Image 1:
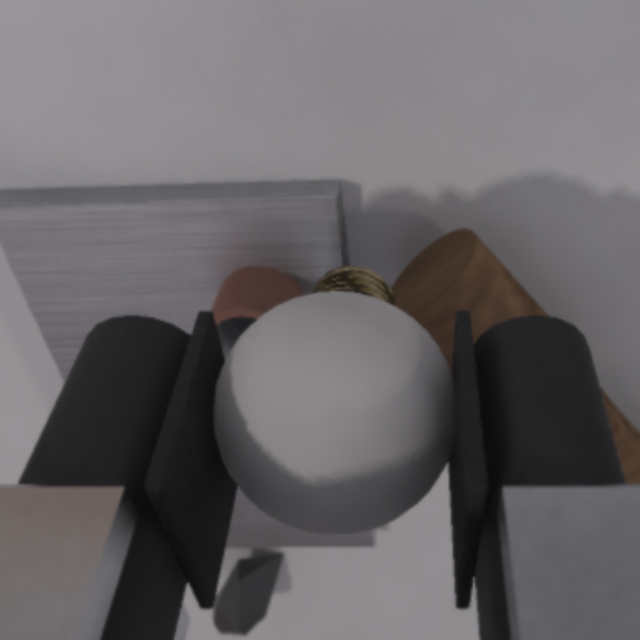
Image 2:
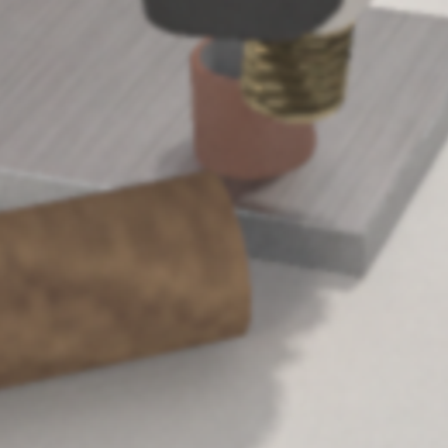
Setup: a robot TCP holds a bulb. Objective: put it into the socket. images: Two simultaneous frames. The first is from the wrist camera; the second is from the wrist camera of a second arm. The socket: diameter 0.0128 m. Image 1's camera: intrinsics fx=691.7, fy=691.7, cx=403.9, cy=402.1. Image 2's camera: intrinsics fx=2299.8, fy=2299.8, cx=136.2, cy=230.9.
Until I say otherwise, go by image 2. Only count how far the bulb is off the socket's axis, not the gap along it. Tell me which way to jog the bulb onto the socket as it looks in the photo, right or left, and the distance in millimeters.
Left, 4.6 millimeters
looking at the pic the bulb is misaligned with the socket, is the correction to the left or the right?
to the left
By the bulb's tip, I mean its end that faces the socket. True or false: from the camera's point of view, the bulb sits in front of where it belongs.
True
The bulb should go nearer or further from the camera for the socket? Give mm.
Further, 21.0 mm.
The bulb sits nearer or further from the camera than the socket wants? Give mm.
Nearer, 21.0 mm.
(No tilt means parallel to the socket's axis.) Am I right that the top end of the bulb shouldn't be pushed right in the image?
Yes
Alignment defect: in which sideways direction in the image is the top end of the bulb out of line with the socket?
Right
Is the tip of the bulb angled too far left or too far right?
Too far left
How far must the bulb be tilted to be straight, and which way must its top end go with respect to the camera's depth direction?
4.3 degrees, top end away from the camera
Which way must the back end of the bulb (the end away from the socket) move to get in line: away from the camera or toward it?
Away from the camera
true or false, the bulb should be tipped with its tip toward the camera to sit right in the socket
true
